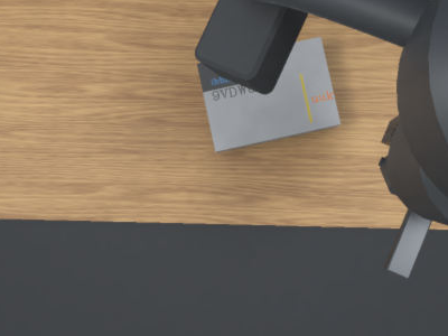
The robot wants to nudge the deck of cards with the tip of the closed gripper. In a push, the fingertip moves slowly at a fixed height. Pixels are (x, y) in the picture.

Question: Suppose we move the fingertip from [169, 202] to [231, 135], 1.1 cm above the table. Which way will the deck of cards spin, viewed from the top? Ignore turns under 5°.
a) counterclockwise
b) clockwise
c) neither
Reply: c
